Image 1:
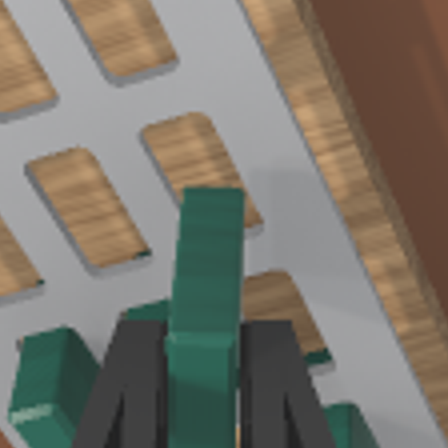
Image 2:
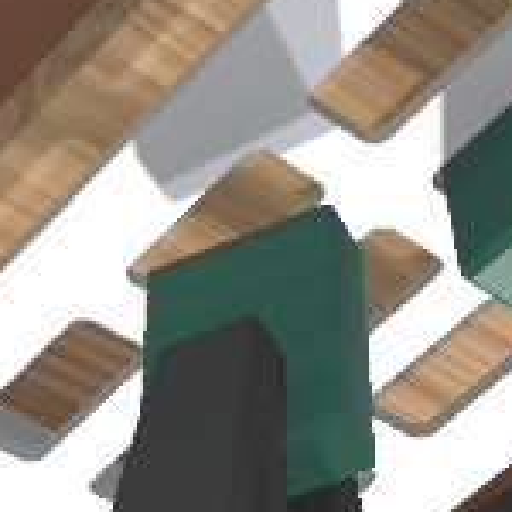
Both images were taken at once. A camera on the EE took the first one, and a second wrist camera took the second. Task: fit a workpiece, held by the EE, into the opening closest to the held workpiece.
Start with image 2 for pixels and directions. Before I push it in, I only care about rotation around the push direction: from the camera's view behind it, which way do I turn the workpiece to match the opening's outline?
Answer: Counterclockwise
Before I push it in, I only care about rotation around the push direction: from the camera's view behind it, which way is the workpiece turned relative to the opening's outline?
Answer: Clockwise
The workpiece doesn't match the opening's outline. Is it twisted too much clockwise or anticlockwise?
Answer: clockwise
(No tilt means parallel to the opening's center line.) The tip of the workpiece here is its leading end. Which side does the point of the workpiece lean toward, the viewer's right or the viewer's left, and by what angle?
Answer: The viewer's right, 2°
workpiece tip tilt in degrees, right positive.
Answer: 2
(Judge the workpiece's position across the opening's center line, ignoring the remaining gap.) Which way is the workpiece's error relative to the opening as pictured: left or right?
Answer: Right
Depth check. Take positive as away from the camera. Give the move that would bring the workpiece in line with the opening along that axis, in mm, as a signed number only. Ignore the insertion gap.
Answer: +3.0
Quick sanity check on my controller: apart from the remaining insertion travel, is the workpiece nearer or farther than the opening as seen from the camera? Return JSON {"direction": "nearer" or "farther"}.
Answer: {"direction": "nearer"}
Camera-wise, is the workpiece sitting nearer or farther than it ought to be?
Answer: nearer
